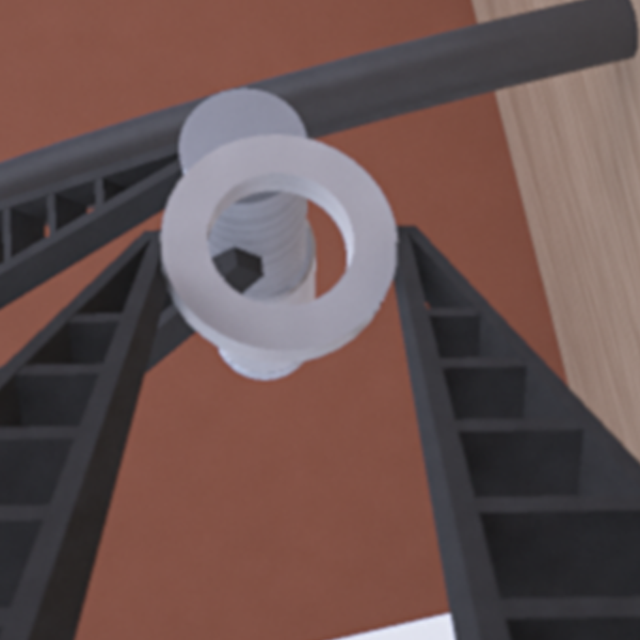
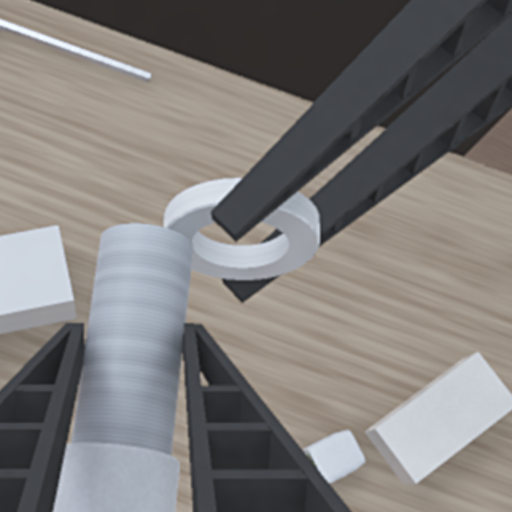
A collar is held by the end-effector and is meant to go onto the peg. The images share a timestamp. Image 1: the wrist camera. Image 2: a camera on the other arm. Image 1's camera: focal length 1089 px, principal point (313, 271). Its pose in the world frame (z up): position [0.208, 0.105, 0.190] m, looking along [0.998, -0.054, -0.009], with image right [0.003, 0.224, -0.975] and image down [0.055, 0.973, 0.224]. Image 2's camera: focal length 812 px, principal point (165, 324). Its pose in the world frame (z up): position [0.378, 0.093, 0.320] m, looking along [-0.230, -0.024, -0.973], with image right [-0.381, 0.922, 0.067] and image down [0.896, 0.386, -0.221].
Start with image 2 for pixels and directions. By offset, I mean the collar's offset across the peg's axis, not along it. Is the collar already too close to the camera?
No

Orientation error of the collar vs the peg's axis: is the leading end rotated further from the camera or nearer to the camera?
Nearer

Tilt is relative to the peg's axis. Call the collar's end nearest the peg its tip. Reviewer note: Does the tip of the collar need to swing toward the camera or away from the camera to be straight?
The tip needs to swing 6° away from the camera.

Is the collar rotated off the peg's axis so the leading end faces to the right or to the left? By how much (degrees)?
2 deg right

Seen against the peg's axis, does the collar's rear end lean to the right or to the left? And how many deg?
2 deg left

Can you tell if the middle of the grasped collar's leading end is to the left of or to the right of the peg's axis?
Right
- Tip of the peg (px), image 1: (243, 145)
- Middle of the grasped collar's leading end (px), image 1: (277, 254)
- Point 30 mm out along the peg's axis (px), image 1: (226, 2)
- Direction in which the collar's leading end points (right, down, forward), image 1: [-0.11, 0.38, 0.92]
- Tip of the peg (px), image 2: (147, 243)
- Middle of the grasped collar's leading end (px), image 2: (240, 244)
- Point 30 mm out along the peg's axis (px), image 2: (167, 85)
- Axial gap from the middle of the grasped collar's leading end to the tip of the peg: 2.4 mm
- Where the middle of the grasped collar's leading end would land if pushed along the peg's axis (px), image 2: (239, 258)
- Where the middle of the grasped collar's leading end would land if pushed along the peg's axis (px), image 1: (278, 261)

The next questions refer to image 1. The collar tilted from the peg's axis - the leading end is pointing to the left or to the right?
Left

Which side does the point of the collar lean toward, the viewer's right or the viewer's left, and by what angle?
The viewer's left, 6°
